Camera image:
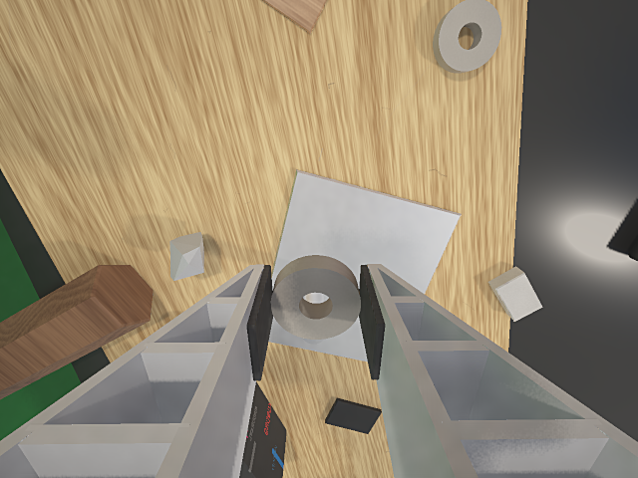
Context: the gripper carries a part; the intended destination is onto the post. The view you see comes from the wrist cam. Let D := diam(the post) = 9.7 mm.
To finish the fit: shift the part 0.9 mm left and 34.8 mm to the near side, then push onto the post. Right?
Not yet. That move goes the wrong way. Tilt the part's back end 5 deg to the near side, pivoting on its leading end. Shift the part 0.9 mm left and 34.8 mm to the far side. Then slide it straight on.
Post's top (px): x=313, y=335
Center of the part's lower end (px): x=316, y=290
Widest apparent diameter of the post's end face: 23 px
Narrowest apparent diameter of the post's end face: 18 px
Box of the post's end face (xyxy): [302, 325, 325, 344]
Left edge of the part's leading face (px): x=274, y=290
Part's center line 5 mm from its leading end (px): x=315, y=300
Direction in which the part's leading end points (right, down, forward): [0.00, -0.45, 0.89]
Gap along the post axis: 21.1 mm
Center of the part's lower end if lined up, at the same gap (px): x=313, y=373
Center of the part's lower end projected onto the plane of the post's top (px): x=315, y=262
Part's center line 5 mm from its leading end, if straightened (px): x=316, y=299
